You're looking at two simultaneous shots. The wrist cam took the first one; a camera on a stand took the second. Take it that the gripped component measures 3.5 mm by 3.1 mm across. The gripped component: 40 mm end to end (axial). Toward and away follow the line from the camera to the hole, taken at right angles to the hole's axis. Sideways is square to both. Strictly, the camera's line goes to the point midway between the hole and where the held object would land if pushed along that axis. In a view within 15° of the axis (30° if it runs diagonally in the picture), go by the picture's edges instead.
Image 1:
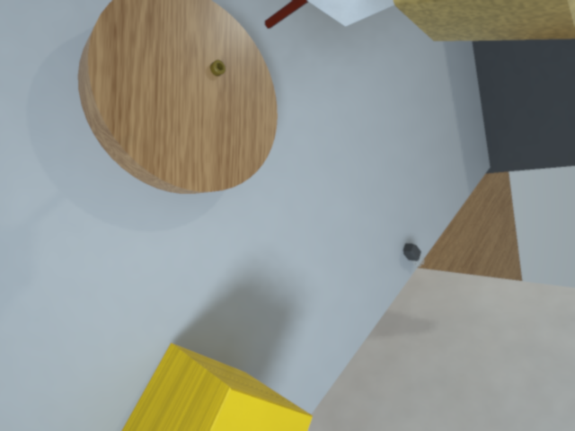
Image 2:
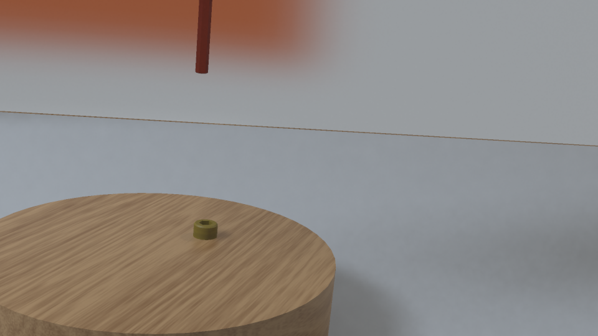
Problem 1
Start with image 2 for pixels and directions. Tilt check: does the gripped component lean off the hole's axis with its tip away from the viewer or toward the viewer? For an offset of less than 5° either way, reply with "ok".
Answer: ok
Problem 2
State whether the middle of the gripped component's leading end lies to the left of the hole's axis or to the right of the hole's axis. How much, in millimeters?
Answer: 3.7 mm left
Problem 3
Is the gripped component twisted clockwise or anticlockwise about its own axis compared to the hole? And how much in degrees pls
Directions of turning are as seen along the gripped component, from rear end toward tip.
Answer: Can't tell exactly from this view: probably between 6° clockwise and 25° anticlockwise. I'd look again from closer, or from another side.
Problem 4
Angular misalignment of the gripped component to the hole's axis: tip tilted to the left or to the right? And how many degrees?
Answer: 0°
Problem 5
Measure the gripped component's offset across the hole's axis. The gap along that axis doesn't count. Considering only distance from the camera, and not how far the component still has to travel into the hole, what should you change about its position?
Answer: Move it closer to the camera
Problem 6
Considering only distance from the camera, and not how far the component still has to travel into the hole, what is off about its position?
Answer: It is too far from the camera
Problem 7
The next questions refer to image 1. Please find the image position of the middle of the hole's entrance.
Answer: (220, 66)
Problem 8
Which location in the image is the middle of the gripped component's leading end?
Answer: (267, 24)
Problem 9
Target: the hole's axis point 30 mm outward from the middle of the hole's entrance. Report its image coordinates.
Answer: (255, 42)
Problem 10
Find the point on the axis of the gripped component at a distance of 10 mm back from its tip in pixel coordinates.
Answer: (284, 12)
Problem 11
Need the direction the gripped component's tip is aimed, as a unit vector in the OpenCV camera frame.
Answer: [-0.68, 0.00, 0.74]
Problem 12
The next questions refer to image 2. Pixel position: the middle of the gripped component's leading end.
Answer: (201, 73)
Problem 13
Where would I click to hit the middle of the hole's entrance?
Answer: (205, 222)
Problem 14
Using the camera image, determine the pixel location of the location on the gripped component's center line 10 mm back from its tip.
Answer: (203, 36)
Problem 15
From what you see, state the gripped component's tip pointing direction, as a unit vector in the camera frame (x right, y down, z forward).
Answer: [-0.09, 0.96, 0.26]
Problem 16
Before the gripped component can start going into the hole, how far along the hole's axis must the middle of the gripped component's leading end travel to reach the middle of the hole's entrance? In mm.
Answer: 43.3 mm
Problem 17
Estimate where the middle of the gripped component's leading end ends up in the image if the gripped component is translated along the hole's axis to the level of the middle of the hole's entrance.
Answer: (193, 220)
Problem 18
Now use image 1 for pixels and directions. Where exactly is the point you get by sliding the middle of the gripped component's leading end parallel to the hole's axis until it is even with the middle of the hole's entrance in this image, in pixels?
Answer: (212, 63)
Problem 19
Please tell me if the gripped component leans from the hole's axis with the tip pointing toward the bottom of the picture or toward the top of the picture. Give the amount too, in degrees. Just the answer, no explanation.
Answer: 0°
